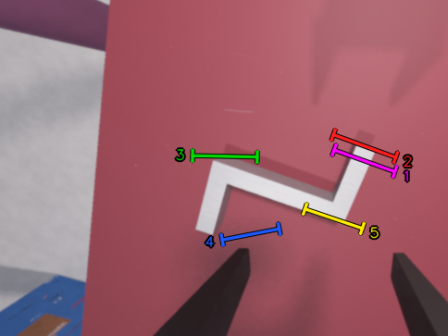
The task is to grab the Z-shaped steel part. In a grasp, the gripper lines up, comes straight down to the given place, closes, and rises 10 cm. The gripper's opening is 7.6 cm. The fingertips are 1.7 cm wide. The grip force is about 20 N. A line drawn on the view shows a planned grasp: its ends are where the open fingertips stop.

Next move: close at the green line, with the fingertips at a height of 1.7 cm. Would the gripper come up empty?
Yes.
